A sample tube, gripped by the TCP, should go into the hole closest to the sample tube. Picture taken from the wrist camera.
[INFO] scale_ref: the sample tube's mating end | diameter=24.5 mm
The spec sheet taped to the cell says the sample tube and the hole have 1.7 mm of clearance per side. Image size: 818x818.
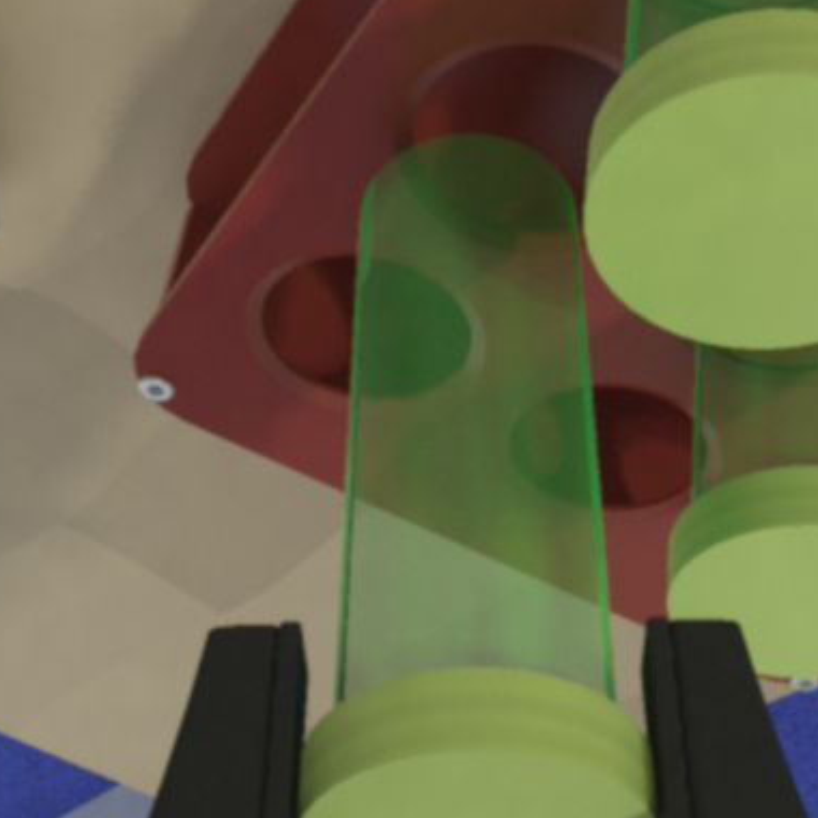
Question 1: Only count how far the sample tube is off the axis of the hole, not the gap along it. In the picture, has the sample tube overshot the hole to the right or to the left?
It has overshot to the left.

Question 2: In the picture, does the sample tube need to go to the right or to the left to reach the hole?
It needs to go to the right.
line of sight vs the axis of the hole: 41 degrees
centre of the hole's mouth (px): (533, 152)

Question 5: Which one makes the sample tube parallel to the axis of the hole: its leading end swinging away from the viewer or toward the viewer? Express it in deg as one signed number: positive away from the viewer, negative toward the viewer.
-5

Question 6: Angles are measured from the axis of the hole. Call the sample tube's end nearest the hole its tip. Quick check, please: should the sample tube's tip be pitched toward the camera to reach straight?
Yes

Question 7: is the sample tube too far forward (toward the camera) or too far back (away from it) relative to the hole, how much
too far back, 4.7 mm
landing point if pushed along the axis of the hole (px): (474, 176)
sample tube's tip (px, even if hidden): (468, 218)
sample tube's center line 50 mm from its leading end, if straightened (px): (417, 582)
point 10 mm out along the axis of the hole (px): (526, 213)
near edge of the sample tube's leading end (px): (476, 137)
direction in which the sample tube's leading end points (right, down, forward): [-0.01, -0.76, 0.65]
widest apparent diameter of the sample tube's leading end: 194 px
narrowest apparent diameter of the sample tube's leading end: 154 px

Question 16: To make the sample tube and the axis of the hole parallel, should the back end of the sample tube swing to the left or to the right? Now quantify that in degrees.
left, 6 degrees

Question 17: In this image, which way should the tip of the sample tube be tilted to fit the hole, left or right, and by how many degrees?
Right, 6 degrees
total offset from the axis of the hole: 8.0 mm
